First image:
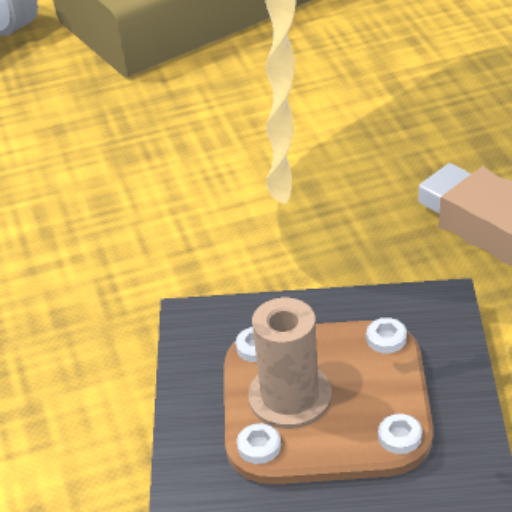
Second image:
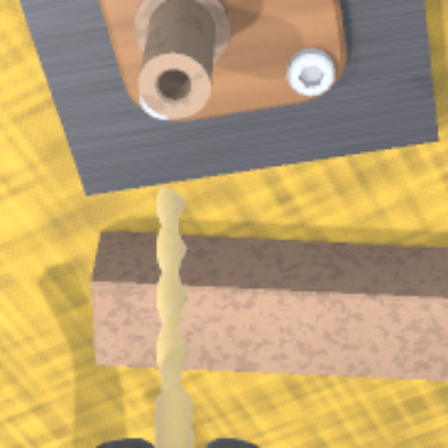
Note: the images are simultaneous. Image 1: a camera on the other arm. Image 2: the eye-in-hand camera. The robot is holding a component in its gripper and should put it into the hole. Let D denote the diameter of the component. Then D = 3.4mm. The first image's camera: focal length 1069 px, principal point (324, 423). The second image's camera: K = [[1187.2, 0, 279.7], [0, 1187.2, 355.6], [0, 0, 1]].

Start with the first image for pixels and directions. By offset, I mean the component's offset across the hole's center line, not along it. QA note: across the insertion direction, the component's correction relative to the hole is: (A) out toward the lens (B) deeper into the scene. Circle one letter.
B
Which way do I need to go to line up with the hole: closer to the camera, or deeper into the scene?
Deeper into the scene.
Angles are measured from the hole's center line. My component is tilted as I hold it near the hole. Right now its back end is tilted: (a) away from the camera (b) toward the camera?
b
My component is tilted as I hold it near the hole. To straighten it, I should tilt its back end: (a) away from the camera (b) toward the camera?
a
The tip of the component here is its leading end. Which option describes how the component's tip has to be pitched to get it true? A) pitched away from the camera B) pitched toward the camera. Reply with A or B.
B
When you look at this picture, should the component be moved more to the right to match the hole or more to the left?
left
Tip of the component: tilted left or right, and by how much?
Left by 4°
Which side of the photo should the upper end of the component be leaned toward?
The left.
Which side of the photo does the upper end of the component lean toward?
The right.
